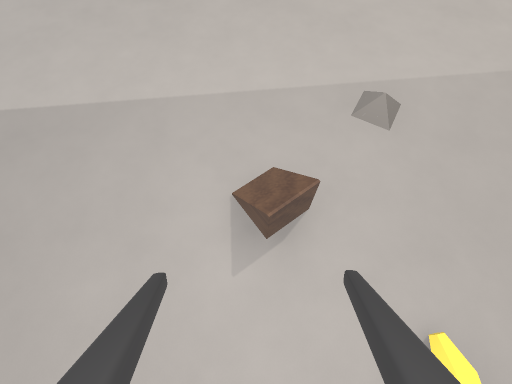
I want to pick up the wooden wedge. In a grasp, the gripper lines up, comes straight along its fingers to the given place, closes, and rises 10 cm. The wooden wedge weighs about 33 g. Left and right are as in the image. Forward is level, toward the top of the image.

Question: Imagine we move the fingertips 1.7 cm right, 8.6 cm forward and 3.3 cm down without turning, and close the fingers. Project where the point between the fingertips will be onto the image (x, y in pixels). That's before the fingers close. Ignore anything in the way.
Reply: (279, 158)

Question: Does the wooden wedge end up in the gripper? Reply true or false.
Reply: false

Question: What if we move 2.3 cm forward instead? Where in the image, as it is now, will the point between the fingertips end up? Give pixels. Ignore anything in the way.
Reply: (255, 228)

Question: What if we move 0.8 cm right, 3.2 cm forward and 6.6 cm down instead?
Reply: (267, 248)

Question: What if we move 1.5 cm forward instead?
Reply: (255, 244)

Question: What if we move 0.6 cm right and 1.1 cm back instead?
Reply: (268, 303)

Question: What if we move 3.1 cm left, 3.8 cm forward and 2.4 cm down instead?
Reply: (202, 218)

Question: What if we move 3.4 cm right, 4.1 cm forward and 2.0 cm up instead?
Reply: (330, 176)

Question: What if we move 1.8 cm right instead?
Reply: (295, 277)

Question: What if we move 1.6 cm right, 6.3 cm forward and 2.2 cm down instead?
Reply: (281, 179)
